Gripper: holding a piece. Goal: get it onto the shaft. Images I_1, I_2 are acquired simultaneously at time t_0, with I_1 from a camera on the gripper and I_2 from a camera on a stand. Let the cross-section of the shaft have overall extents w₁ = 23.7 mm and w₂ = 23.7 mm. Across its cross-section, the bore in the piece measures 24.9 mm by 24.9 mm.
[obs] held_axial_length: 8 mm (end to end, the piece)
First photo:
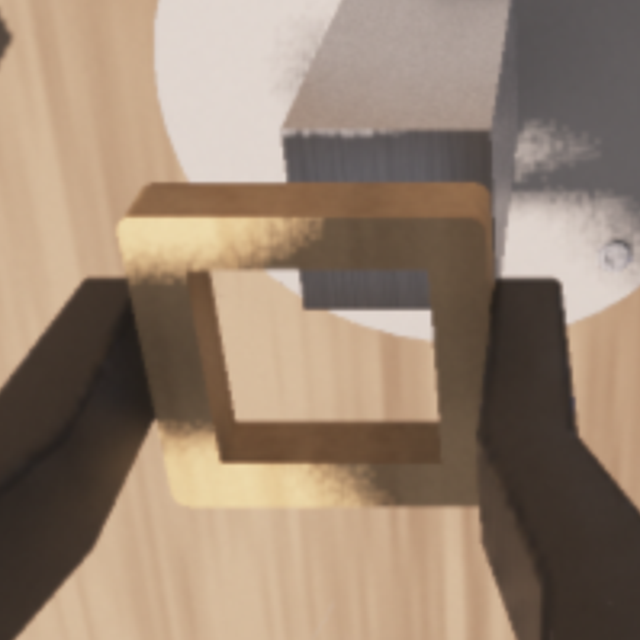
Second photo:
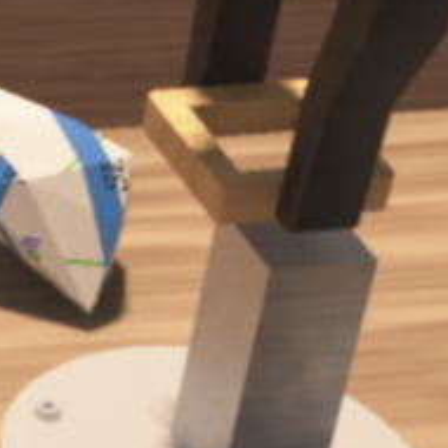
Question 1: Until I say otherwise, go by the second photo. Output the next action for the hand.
Shift the piece 9.7 mm to the right and 1.2 mm toward the viewer. Then slide it straight on.
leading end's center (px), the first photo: [331, 331]
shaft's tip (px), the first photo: [393, 223]
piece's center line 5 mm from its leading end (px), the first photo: [324, 355]
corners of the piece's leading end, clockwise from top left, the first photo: [136, 181], [490, 181], [502, 463], [191, 463]
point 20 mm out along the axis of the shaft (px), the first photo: [370, 310]
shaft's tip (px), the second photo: [298, 232]
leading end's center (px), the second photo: [262, 168]
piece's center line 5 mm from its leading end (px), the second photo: [267, 147]
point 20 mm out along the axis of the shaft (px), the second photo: [318, 147]
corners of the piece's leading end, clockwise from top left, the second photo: [139, 127], [305, 114], [389, 211], [216, 226]
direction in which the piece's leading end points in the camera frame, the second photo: [-0.08, 0.83, 0.55]
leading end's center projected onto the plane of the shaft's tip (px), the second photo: [250, 219]
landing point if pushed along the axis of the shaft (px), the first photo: [346, 279]
